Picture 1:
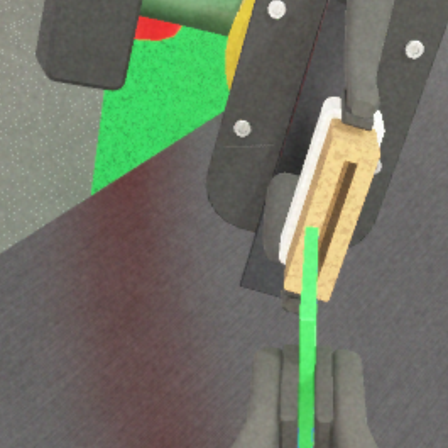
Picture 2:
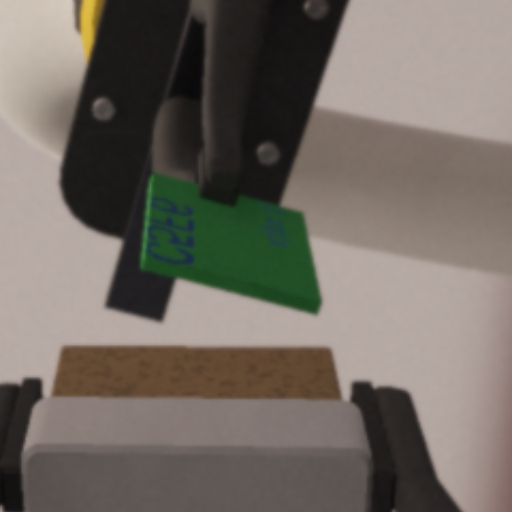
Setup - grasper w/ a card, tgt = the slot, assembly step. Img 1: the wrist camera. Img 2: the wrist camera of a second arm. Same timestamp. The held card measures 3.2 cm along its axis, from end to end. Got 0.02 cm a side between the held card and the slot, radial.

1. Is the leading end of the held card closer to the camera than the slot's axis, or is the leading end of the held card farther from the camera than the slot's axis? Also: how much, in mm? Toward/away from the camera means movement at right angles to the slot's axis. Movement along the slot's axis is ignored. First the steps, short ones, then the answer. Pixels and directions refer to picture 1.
Picture 1: leading end at x=310, y=294, slot at x=330, y=223
Picture 2: leading end at x=231, y=286, slot at x=195, y=380
Let g be the gap along the axis, d the offset away from picture 1's camera, and s the offset to the right in picture 1
s ≈ -3.4 mm
In picture 1 it looks 11.6 mm out along the axis: 0.37 g + 0.93 d + 0.02 s = 11.6
In picture 2 it looks 12.3 mm out along the axis: 0.49 g - 0.26 d - 0.83 s = 12.3
Solving: g = 21.5 mm, d = 4.0 mm
=> 4.0 mm farther
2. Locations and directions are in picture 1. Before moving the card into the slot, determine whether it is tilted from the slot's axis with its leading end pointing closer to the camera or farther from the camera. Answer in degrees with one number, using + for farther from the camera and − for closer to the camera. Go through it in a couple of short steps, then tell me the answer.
If it were straight, the card would be seen about 26° from end-on
It's seen about 26° from end-on
Its tail end leans 26 - 26 = 0°
=> 0
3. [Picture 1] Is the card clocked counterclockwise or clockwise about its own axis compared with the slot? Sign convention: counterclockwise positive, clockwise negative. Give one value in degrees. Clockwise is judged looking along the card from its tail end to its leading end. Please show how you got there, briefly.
Across its leading end, its midline runs from x=304, y=294 to x=316, y=294
Matched to the slot, that would run from x=304, y=292 to x=316, y=296
So it's rolled about 16° counterclockwise
=> 16
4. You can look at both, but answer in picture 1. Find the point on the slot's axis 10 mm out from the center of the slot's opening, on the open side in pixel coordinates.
x=330, y=244
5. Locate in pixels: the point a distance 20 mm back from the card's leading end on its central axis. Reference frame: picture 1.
x=308, y=354
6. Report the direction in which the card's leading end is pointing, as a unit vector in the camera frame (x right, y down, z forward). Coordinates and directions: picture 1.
[0.11, -0.40, 0.91]
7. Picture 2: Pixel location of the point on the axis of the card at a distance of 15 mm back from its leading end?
x=228, y=241
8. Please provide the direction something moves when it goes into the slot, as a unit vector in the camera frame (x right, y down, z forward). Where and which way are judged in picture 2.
[-0.07, 0.39, -0.92]
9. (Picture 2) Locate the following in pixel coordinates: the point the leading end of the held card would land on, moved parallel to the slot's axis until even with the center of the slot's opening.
x=236, y=365
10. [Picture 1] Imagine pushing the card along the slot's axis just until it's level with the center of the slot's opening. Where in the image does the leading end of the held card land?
x=311, y=242
